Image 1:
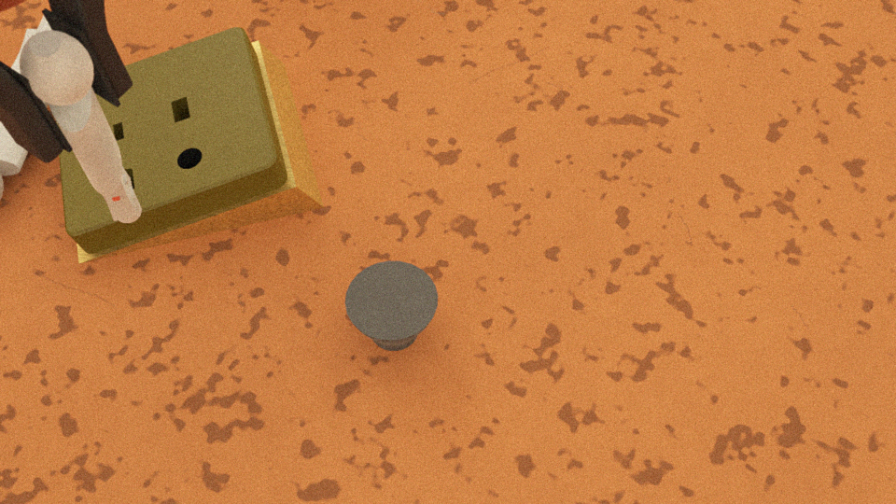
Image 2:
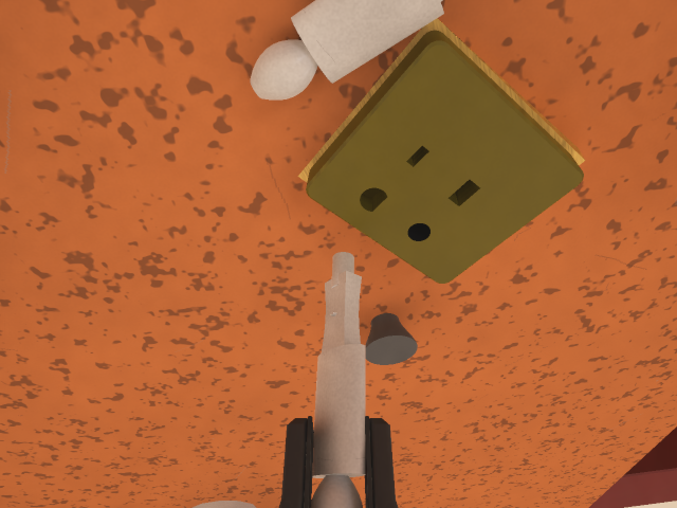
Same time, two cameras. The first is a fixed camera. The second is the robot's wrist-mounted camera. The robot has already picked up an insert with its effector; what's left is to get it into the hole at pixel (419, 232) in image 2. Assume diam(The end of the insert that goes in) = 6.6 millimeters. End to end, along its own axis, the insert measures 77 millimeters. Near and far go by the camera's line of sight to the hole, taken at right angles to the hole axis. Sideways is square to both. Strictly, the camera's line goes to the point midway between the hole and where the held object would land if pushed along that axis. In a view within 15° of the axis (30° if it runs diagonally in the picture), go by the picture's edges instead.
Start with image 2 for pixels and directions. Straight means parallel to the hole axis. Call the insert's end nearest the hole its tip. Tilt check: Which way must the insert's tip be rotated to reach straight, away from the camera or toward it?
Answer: The tip must be rotated 19.8° away from the camera.

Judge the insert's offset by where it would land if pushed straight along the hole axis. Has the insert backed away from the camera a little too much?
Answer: Yes

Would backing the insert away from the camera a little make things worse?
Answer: Yes

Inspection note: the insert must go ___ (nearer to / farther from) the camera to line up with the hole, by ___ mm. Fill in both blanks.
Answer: Nearer to, 2 mm

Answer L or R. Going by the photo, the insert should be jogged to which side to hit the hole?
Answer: R
